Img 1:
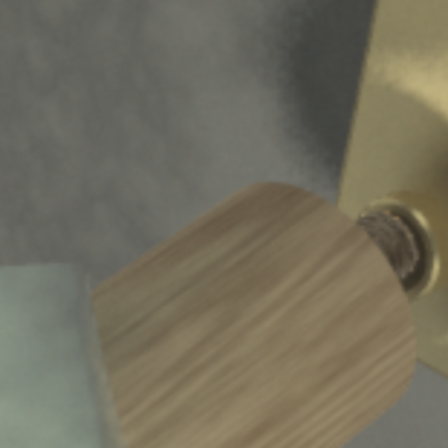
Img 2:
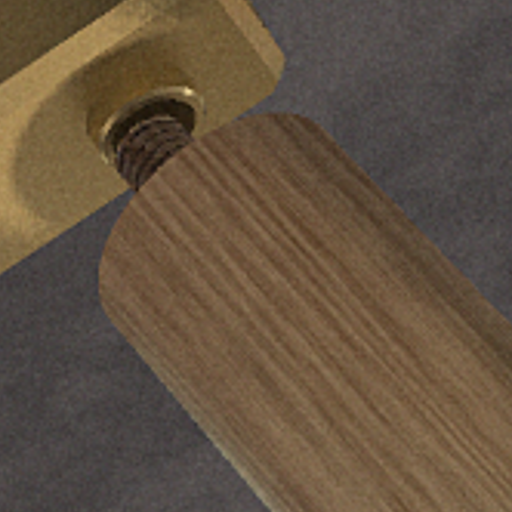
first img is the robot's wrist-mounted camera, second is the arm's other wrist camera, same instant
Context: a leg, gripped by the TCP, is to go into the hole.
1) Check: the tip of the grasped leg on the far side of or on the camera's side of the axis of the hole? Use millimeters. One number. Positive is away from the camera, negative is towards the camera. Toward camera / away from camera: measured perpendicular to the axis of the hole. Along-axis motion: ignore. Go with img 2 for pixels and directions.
0.3
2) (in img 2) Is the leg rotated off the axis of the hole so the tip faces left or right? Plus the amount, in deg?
10° left
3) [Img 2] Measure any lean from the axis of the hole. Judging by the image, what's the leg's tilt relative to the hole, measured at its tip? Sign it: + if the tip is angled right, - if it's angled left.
-10°
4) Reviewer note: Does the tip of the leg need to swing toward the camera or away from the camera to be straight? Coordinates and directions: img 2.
The tip needs to swing 4° toward the camera.
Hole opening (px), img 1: (392, 252)
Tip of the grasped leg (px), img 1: (388, 242)
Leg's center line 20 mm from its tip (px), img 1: (263, 336)
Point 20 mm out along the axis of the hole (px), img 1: (264, 310)
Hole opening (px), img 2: (154, 131)
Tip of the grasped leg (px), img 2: (147, 146)
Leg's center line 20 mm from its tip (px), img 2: (264, 277)
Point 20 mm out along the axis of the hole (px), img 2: (243, 290)
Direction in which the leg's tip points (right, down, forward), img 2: [-0.61, -0.69, 0.39]
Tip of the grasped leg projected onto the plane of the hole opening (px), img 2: (143, 140)
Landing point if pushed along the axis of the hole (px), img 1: (394, 240)
